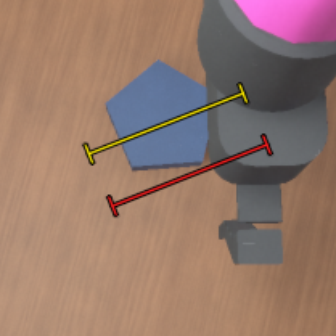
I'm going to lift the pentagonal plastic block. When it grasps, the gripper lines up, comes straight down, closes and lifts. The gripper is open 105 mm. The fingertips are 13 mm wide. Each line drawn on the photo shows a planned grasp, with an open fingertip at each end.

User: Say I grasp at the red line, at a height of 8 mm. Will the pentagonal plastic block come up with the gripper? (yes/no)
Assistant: no
